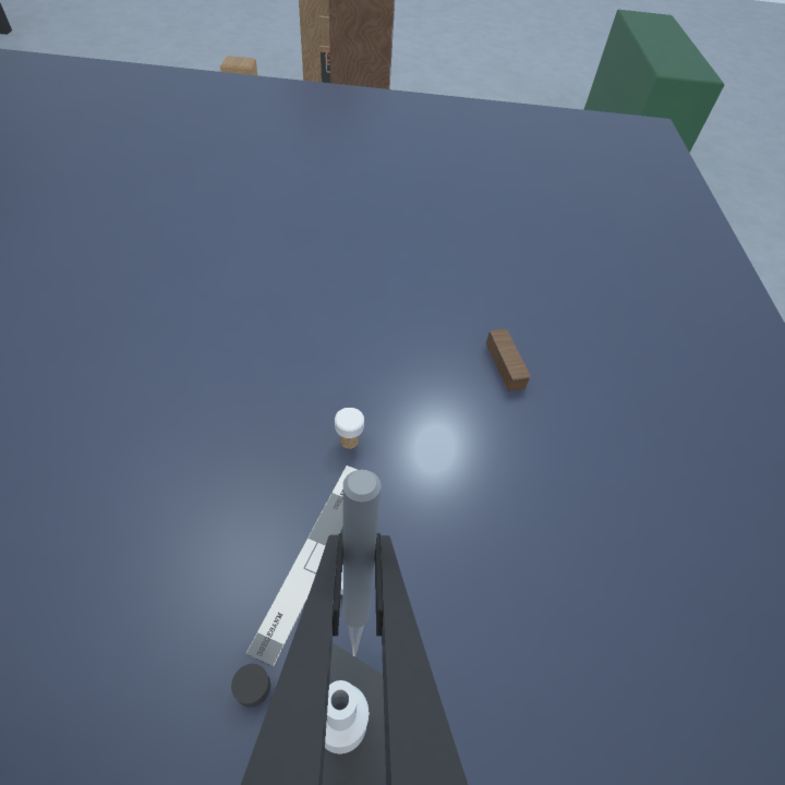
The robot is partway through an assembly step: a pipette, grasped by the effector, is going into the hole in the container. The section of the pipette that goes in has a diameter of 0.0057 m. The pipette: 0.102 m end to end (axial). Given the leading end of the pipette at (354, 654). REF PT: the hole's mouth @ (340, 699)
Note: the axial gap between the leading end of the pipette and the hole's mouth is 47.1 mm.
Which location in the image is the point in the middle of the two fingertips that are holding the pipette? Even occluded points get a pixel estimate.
(359, 544)

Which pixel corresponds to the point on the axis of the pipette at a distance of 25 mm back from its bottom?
(355, 627)

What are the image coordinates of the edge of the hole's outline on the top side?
(340, 689)

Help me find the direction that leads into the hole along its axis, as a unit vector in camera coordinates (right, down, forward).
[-0.08, 0.62, 0.78]

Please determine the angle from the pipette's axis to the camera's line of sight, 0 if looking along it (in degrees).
17

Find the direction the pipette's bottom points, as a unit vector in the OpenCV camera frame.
[-0.07, 0.68, 0.73]

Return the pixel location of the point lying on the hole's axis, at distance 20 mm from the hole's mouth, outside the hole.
(339, 690)

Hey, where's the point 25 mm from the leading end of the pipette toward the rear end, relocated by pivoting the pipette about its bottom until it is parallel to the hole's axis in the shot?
(355, 634)

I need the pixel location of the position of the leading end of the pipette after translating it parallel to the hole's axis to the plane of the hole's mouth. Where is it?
(353, 682)

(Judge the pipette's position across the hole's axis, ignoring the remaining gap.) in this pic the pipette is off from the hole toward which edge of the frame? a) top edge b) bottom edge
a

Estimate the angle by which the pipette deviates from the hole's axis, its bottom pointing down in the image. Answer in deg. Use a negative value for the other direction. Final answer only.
+5

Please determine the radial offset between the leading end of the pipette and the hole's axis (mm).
8

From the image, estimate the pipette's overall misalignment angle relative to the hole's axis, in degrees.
5
